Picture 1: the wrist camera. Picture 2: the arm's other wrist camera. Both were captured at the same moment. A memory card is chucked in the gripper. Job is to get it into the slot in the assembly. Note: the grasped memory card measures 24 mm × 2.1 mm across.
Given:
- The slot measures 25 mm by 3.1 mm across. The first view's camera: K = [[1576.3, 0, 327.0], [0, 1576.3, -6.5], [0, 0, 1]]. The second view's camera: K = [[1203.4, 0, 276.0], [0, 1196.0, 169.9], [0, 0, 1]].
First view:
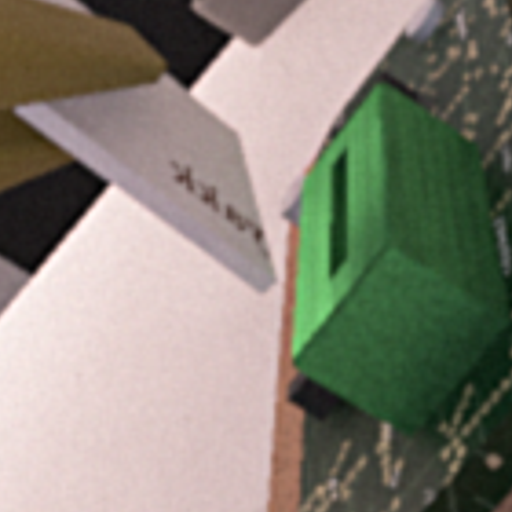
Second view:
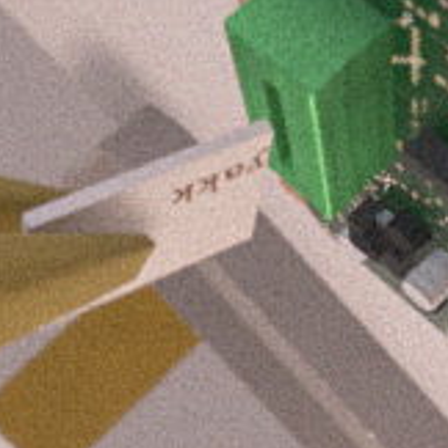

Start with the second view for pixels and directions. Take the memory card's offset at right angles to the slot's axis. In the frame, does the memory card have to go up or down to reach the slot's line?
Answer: It has to go up in the frame.

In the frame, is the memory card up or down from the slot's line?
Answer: It's down from the line in the frame.

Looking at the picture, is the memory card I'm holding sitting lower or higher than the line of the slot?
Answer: lower

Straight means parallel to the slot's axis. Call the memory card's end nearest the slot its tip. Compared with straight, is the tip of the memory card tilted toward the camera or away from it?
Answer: The tip is tilted 10.2° away from the camera.

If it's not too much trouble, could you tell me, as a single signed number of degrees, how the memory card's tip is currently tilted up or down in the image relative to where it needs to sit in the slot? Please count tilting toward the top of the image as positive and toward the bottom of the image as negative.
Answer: -18.9°

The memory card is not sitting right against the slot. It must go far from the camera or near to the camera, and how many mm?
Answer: Far from the camera, by 4 mm.

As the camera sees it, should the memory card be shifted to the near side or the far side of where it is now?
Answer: the far side
